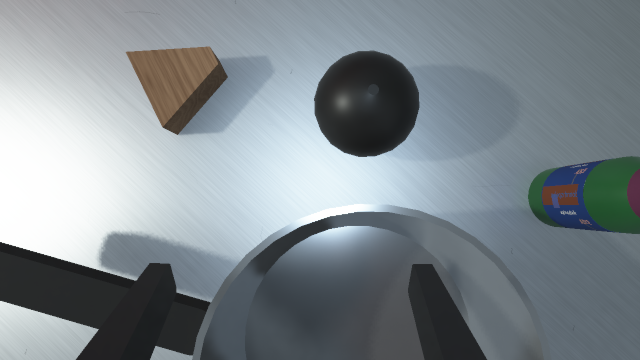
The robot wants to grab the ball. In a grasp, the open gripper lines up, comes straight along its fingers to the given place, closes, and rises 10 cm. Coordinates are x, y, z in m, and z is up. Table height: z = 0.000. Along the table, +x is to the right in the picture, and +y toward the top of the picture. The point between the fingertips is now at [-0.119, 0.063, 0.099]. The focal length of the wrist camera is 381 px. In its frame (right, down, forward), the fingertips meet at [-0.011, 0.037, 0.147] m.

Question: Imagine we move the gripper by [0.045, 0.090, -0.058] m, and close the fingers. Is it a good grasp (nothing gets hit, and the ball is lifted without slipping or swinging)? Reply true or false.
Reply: true

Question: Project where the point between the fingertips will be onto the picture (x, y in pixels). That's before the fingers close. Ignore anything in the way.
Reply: [380, 92]

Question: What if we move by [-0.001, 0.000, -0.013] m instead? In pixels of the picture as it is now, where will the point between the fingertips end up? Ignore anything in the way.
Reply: [292, 270]

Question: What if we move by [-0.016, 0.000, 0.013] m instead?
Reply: [245, 283]

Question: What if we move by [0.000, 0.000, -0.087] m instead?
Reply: [301, 250]
